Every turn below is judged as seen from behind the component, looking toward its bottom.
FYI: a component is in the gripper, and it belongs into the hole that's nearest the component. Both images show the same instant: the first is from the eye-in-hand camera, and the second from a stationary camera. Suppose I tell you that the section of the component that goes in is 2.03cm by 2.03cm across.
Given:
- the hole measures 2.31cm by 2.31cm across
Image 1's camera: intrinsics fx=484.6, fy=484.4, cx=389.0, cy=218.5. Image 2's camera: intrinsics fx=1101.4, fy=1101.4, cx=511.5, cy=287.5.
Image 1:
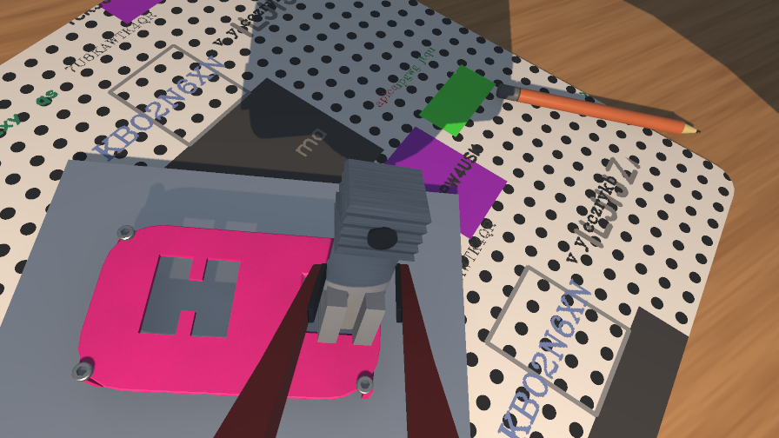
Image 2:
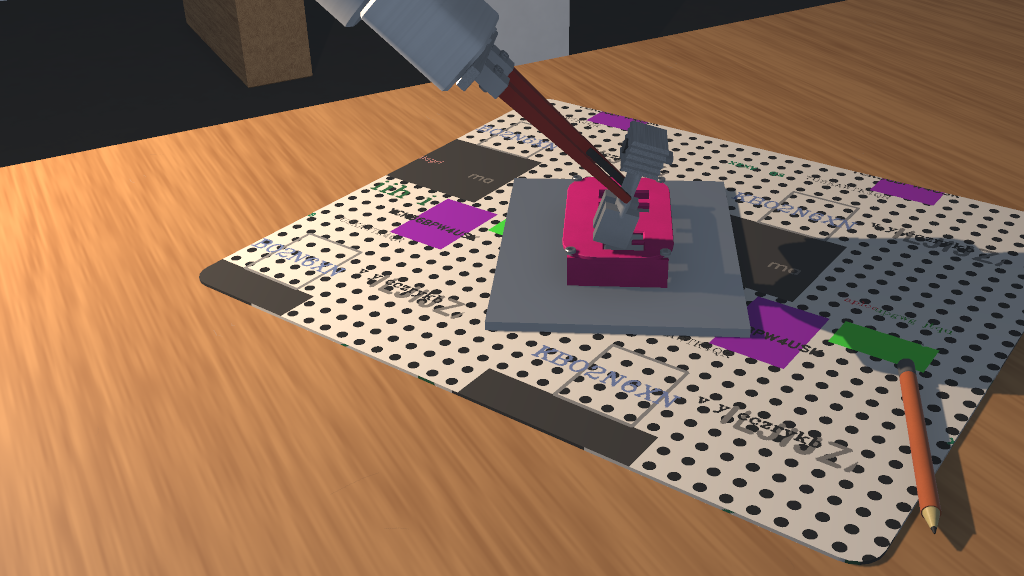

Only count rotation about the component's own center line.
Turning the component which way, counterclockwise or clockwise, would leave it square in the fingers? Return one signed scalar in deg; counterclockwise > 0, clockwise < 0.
-5
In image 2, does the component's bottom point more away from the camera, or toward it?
Away
